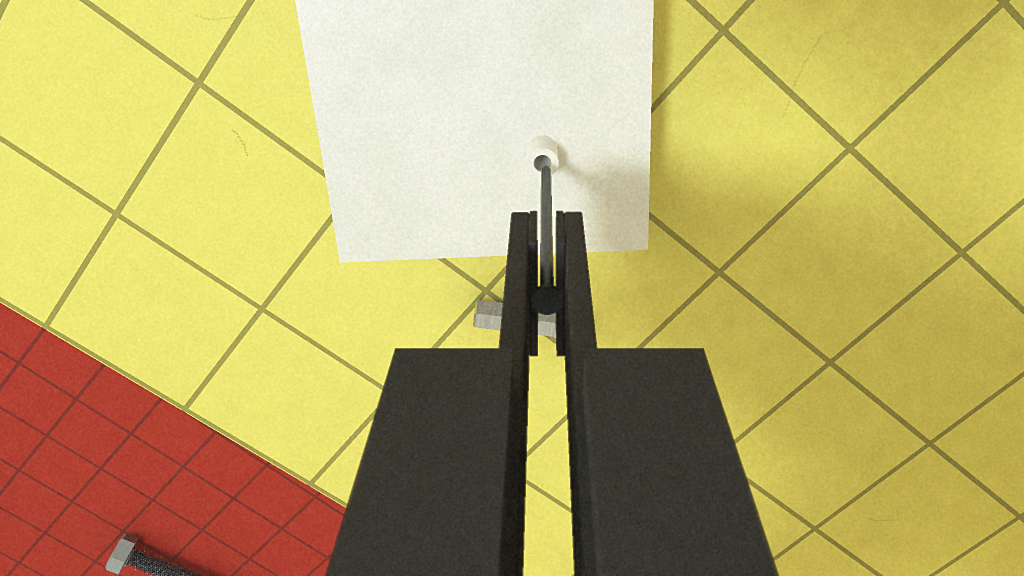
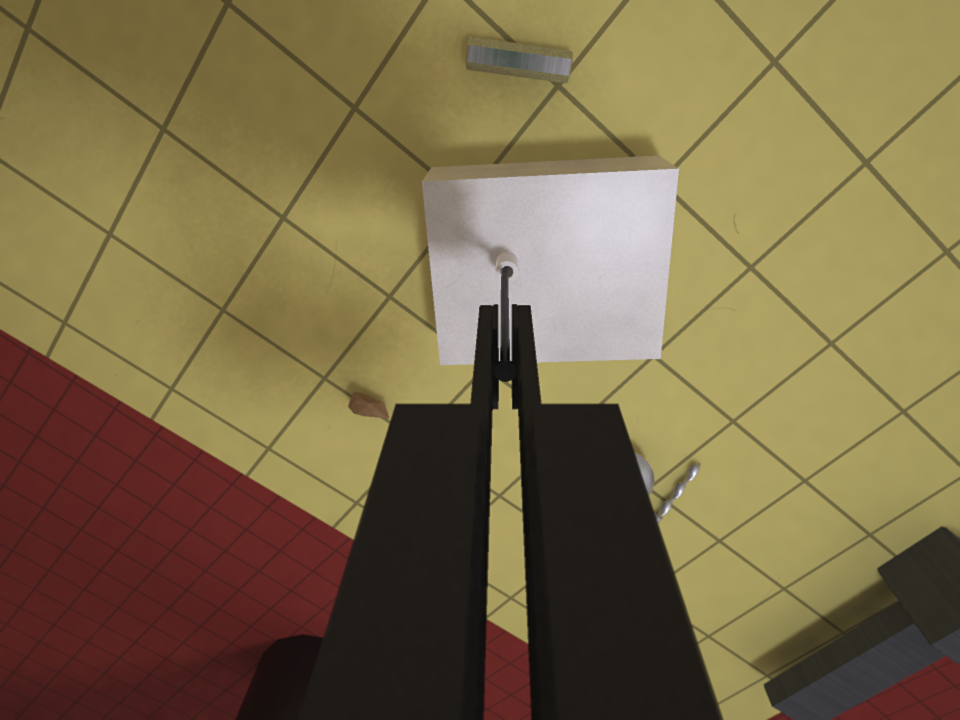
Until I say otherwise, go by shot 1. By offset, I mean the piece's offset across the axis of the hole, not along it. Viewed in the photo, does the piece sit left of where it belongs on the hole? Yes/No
No
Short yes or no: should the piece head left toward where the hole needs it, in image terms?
Yes
